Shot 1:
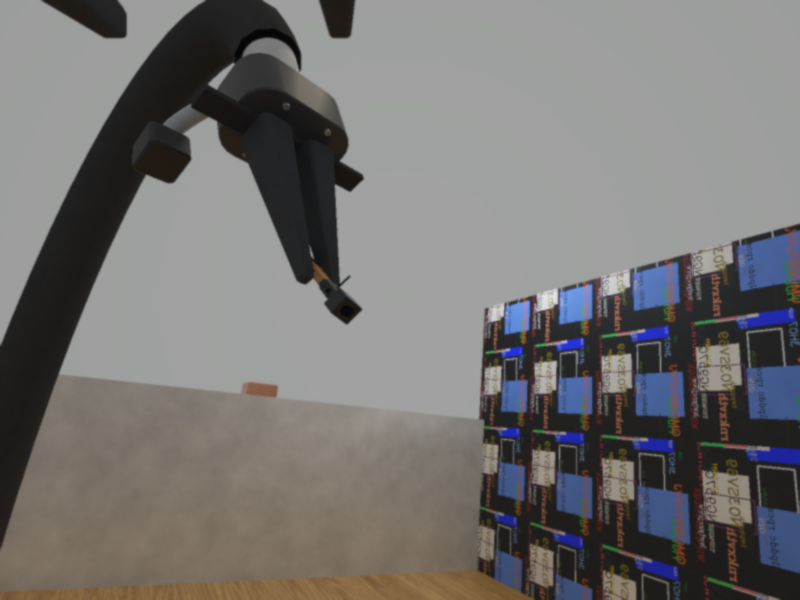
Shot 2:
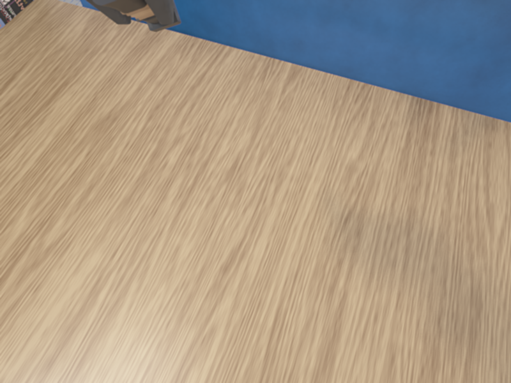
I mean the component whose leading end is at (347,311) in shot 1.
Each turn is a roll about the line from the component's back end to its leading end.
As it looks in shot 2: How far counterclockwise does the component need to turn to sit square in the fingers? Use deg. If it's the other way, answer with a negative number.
-16.6
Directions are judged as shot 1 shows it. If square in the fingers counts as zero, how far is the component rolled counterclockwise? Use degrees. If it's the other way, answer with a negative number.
-16.6
